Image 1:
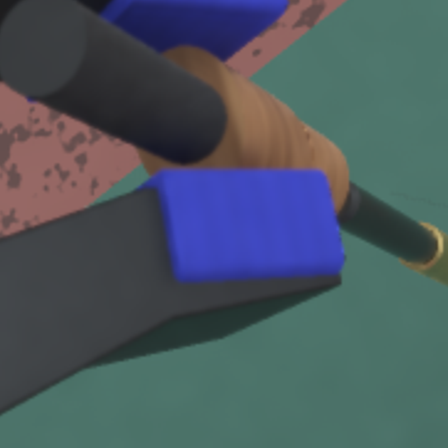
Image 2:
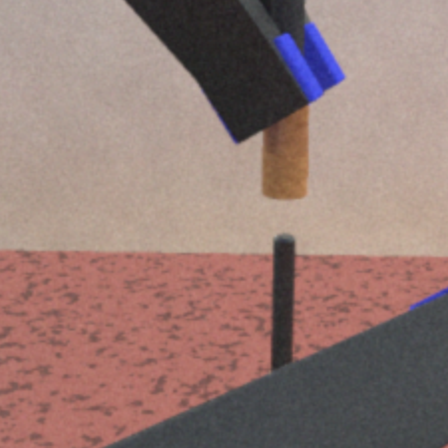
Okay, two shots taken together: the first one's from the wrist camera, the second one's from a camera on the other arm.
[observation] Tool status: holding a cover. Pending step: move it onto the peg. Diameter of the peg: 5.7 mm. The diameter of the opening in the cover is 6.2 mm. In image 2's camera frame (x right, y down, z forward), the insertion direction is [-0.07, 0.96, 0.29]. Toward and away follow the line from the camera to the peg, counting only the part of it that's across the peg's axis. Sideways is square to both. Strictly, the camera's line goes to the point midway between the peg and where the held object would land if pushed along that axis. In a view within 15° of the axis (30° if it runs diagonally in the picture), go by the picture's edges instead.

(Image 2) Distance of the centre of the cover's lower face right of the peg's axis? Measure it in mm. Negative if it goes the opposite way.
-0.2
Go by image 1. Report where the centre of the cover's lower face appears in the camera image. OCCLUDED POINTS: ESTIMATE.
[301, 183]
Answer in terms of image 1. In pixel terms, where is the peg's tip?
[334, 199]
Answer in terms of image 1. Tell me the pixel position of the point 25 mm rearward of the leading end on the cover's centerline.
[208, 133]
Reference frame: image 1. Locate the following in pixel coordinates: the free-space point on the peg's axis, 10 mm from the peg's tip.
[306, 184]
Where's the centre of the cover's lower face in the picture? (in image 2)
[284, 194]
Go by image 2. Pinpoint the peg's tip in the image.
[284, 235]
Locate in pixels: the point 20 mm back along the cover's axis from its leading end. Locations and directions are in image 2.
[286, 116]
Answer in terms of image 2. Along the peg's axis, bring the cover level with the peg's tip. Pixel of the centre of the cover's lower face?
[283, 235]
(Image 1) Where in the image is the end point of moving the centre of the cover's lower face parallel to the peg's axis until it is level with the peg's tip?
[333, 200]
